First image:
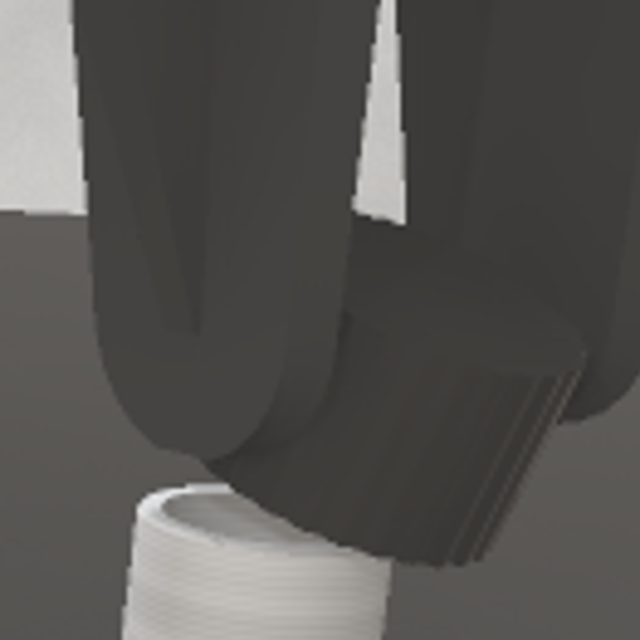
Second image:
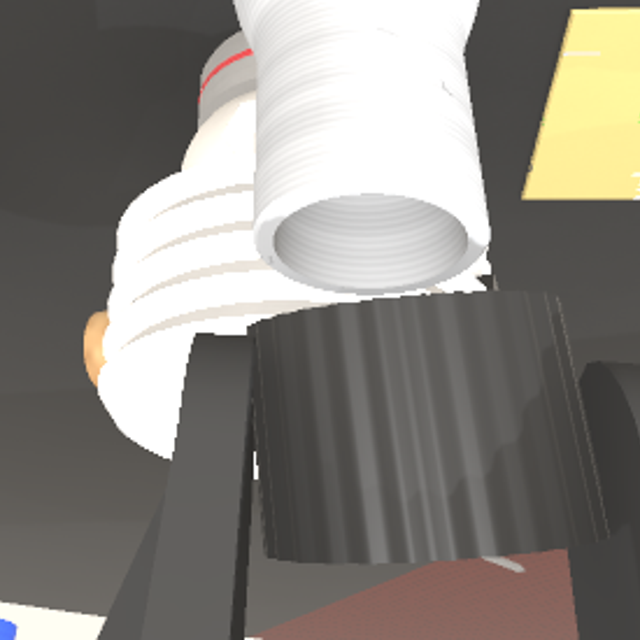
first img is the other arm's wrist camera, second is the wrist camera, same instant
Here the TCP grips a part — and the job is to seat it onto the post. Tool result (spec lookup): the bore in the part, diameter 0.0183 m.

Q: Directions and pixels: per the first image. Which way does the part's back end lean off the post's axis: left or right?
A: right
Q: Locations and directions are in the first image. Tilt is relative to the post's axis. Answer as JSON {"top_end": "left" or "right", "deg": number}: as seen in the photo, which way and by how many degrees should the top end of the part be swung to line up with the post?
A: {"top_end": "left", "deg": 16}
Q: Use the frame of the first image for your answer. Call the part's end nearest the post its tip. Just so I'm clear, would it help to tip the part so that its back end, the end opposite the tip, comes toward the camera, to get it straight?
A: No
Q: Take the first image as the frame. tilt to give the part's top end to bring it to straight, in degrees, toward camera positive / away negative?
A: -9°
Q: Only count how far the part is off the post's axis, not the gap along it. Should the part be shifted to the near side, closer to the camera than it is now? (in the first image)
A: No
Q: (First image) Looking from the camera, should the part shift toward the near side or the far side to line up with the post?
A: Far side
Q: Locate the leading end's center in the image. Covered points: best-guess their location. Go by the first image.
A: (334,475)
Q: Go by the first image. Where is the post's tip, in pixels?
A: (266,517)
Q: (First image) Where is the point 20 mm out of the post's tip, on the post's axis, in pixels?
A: (303,227)
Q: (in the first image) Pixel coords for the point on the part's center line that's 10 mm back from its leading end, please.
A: (396,347)
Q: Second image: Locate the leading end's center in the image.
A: (399,316)
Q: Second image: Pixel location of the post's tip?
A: (369,244)
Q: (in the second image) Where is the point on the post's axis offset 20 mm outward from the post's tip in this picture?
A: (387,552)
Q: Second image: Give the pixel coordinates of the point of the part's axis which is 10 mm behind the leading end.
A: (421,469)
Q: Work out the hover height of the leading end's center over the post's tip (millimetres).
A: 4
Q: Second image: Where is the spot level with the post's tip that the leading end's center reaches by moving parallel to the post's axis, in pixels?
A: (395,269)
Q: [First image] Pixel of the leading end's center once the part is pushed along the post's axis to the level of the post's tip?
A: (327,529)
